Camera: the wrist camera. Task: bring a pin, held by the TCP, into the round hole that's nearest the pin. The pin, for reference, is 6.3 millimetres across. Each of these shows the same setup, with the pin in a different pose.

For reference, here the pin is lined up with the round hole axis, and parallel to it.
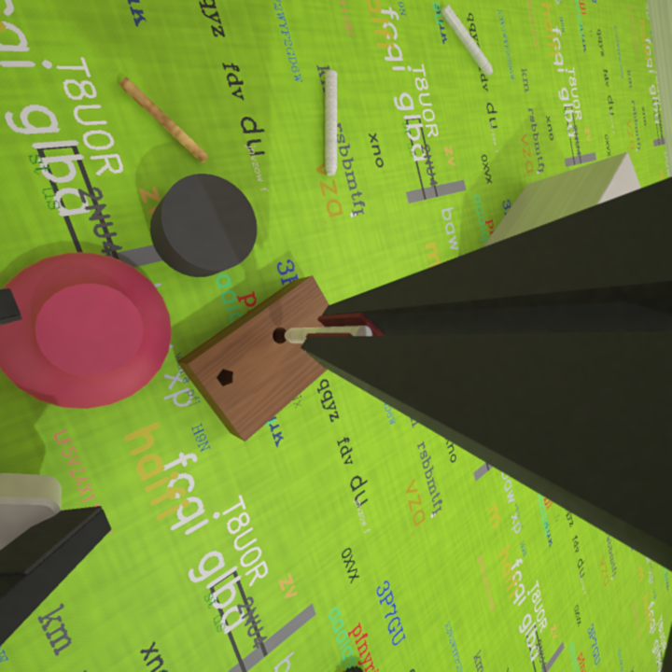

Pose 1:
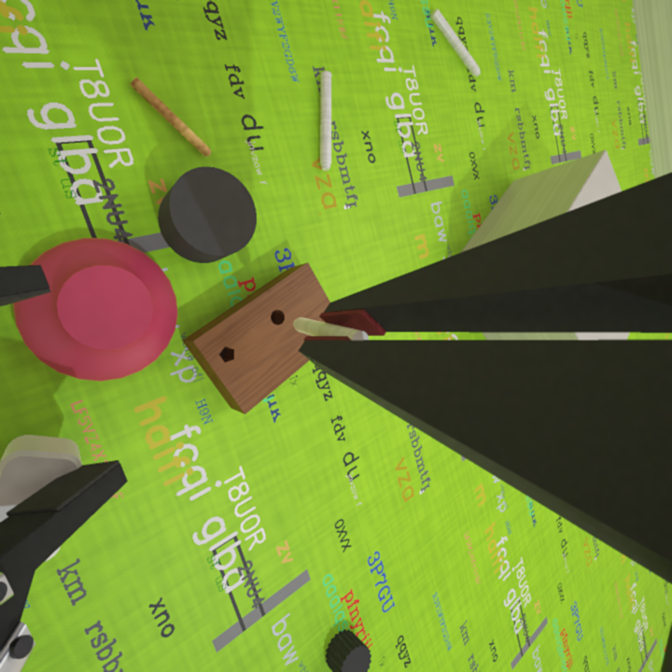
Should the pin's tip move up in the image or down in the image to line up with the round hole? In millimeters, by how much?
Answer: 3.4 mm up
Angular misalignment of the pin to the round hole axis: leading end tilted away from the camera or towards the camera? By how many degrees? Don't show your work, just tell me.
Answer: 6.6 degrees away
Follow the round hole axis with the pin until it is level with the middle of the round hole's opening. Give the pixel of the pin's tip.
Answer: [274, 324]

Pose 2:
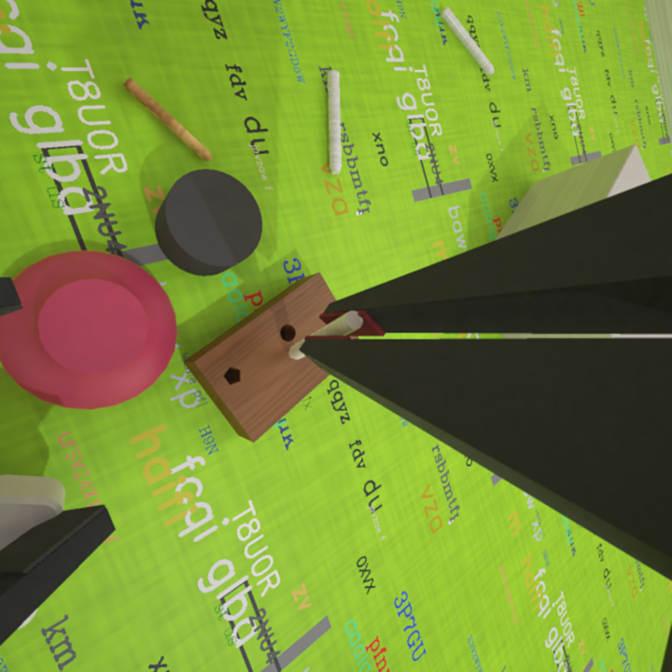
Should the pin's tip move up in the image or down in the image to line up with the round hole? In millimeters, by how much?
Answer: 9.2 mm up
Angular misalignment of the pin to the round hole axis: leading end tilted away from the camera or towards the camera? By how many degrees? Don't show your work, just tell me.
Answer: 3.9 degrees away
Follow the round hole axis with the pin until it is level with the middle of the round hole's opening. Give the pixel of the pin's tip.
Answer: [289, 353]
